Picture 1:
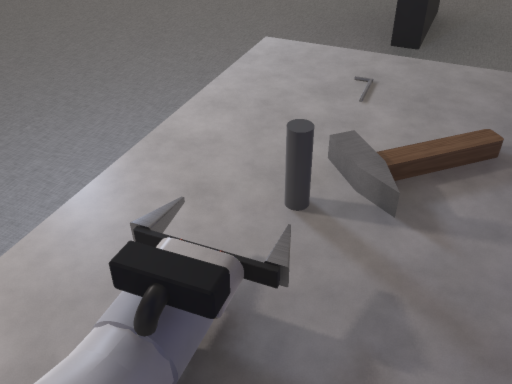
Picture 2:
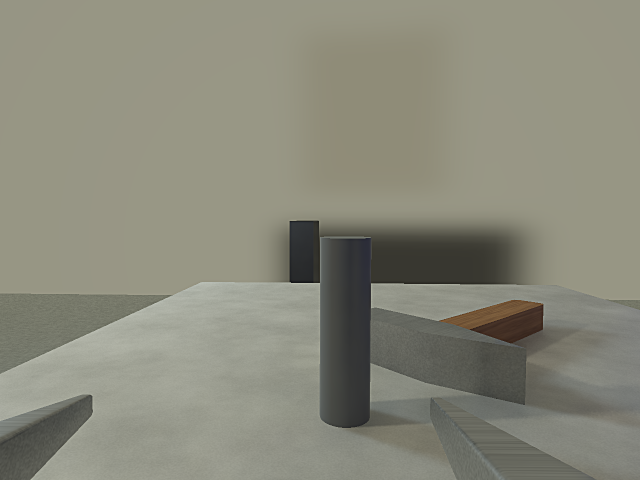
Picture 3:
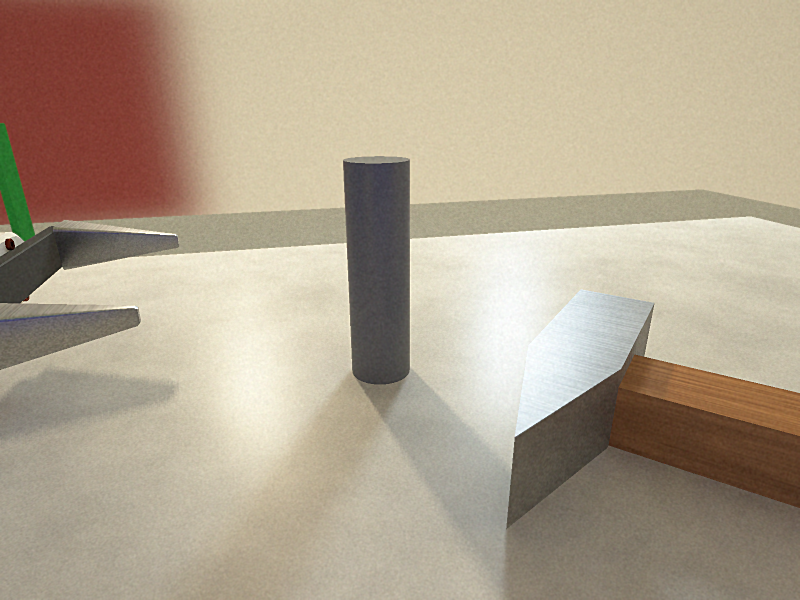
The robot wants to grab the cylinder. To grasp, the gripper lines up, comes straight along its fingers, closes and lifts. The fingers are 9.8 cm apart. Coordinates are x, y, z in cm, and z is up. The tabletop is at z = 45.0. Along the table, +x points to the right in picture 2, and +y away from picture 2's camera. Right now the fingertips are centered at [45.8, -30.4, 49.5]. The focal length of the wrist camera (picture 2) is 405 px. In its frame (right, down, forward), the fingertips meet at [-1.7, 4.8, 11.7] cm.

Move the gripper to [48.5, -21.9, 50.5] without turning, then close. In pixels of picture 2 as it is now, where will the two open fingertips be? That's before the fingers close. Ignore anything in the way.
[240, 307] and [437, 308]

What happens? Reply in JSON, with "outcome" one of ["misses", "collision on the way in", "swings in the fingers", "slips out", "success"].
{"outcome": "success"}
